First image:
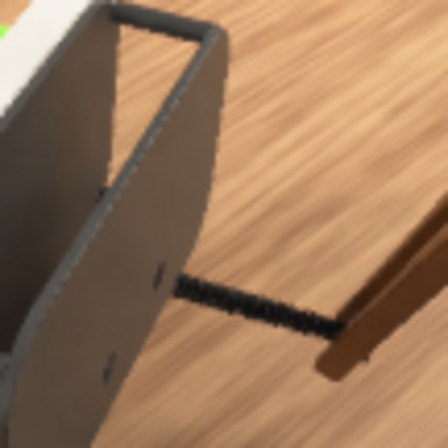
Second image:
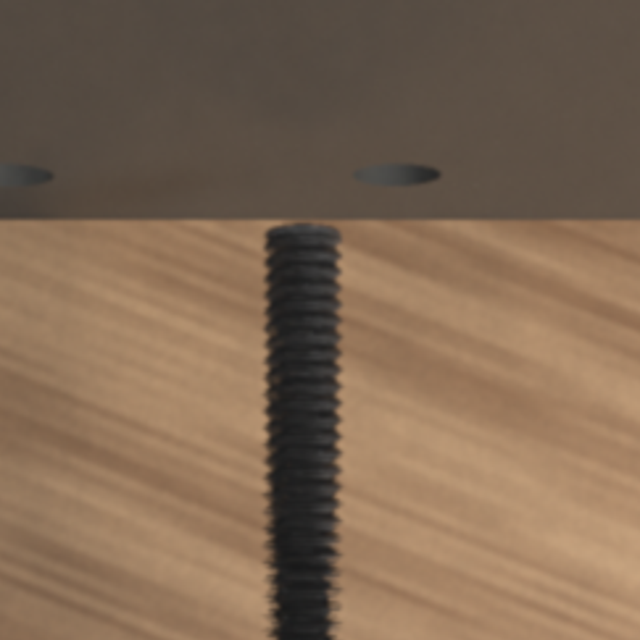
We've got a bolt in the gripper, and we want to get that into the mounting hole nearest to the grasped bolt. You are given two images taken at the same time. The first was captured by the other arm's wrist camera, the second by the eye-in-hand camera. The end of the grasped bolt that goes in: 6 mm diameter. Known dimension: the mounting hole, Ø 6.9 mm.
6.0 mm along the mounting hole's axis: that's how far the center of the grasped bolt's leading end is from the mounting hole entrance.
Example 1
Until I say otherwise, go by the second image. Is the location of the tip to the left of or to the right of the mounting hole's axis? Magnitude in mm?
left, 7.2 mm
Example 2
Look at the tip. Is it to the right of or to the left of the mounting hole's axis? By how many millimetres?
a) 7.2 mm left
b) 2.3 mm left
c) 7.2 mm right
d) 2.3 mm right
a
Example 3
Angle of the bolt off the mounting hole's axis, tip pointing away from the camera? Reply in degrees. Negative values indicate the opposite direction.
0
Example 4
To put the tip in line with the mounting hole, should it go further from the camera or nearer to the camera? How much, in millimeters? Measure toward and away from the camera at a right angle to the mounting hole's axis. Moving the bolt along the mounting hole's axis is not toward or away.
further, 6.4 mm
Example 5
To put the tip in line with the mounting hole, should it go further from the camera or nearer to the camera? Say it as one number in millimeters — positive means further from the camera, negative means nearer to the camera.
6.4
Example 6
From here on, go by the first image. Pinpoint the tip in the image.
(176, 284)
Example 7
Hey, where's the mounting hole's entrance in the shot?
(158, 277)
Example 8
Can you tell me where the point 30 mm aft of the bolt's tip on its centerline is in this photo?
(316, 325)
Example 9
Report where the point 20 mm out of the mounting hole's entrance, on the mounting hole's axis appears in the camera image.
(247, 303)
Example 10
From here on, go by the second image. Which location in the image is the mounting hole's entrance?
(397, 175)
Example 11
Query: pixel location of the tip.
(302, 231)
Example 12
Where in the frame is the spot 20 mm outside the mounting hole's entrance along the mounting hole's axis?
(399, 430)
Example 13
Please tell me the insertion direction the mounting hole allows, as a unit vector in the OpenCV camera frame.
[0.00, -0.98, 0.21]
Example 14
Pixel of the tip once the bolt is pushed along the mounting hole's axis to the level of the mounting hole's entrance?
(302, 154)
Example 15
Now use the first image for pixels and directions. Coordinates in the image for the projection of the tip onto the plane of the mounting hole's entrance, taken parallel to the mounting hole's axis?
(149, 276)
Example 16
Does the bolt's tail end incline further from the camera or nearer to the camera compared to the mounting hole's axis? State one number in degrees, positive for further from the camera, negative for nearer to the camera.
0
